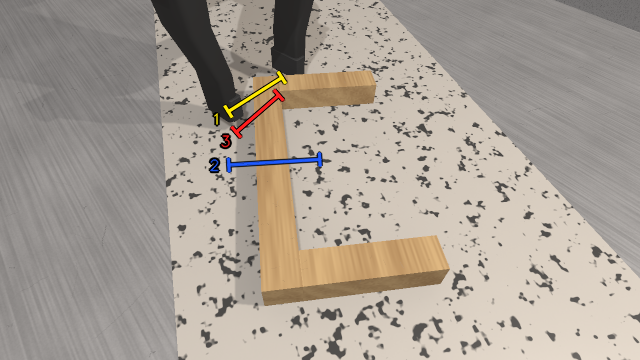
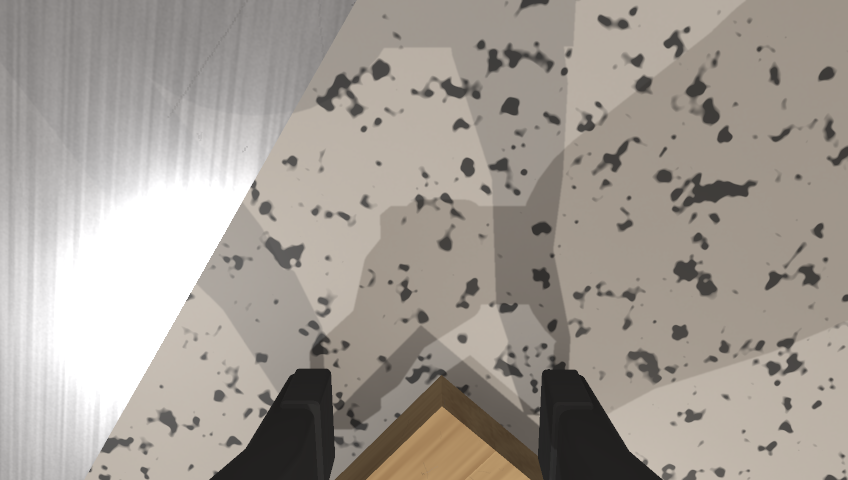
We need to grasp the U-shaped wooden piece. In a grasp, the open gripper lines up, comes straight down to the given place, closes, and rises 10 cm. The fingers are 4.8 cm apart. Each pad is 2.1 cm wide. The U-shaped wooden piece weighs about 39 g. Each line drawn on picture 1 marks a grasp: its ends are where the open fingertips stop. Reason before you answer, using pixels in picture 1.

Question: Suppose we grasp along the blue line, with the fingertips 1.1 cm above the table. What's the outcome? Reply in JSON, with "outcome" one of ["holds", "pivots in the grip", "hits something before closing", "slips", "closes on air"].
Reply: Open fingertips: (228, 164) and (319, 159)
Way in: clear.
The fingers overlap it by 0.3 cm from their tips.
Width at the pads: 1.6 cm
Once gripped, the pads press on it head-on.
Weight: about 39 g
Center of mass: (306, 163), 1.9 cm horizontally from the middle of where it's gripped
The pads can hold that.
Answer: {"outcome": "holds"}
